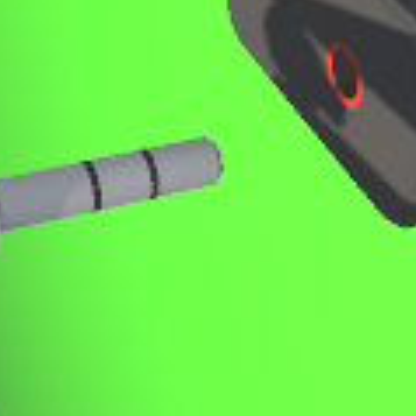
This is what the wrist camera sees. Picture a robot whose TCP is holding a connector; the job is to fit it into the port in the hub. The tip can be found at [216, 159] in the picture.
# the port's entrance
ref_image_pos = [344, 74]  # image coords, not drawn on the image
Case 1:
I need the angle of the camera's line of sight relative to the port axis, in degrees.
64
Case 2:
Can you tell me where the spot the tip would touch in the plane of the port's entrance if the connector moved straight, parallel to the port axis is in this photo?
[351, 116]
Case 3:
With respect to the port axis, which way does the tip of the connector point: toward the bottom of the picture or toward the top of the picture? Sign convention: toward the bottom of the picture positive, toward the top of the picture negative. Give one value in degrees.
5
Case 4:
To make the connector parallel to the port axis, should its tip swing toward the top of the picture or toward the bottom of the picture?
Up
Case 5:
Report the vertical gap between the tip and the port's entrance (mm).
20.1
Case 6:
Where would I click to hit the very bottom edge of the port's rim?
[352, 99]
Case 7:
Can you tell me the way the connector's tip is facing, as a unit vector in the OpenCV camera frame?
[0.89, -0.18, 0.42]
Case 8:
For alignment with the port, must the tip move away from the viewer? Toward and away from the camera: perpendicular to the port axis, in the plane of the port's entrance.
No
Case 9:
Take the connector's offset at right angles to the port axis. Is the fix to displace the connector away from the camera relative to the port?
No
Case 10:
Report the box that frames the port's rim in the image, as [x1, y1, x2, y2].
[332, 50, 358, 99]
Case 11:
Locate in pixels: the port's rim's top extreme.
[337, 50]
